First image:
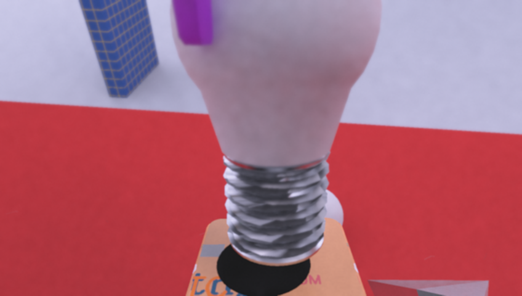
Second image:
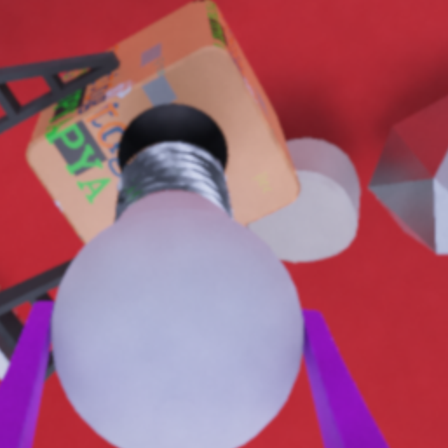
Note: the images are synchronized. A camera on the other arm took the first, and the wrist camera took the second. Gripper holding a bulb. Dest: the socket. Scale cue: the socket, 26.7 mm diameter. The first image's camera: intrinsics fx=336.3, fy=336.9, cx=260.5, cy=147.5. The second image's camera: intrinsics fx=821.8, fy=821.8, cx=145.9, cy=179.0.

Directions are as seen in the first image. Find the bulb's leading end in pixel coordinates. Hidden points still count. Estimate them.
[276, 235]
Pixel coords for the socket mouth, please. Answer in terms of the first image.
[263, 261]
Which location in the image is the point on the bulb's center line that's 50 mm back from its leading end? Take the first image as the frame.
[274, 38]
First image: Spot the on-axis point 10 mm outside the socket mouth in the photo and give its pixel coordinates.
[262, 231]
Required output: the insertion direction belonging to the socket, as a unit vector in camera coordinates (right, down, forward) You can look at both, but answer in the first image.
[0.03, 0.94, 0.35]
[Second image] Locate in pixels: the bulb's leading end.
[172, 191]
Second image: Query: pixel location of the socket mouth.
[172, 155]
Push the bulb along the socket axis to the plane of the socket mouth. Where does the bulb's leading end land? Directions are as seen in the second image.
[172, 172]
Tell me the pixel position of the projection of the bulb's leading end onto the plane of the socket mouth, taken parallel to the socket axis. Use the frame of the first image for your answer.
[276, 266]
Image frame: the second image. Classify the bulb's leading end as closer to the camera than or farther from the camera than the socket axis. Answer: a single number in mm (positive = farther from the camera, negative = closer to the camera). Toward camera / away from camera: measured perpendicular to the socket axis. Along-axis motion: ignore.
4.4
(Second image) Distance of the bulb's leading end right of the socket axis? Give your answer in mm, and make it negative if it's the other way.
-0.2
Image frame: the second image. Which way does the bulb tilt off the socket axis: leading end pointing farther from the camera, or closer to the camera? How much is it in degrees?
0 degrees
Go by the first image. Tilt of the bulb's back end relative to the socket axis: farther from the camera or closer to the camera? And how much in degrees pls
0 degrees
